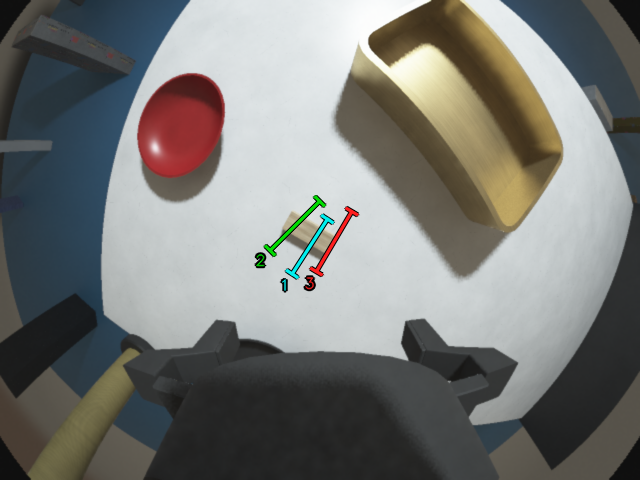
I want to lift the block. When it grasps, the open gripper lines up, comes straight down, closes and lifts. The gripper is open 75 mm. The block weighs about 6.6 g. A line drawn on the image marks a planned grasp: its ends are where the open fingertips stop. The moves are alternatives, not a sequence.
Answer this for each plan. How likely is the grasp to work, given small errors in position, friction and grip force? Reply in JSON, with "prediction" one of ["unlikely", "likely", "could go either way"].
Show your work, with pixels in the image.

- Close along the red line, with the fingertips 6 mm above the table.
Open fingertips: [316, 271] and [351, 211]
Way in: clear.
The fingers overlap it by 4 mm from their tips.
Width at the pads: 19 mm
Once gripped, the pads press on it head-on.
Weight: about 6.6 g
Center of mass: [308, 231], 25 mm horizontally from the middle of where it's gripped
The pads can hold that.
Answer: {"prediction": "likely"}

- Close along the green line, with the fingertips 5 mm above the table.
Open fingertips: [270, 250] and [319, 201]
Way in: clear.
The fingers overlap it by 6 mm from their tips.
Width at the pads: 25 mm
Once gripped, the pads press on it head-on.
Weight: about 6.6 g
Center of mass: [308, 231], 15 mm horizontally from the middle of where it's gripped
The pads can hold that.
Answer: {"prediction": "likely"}
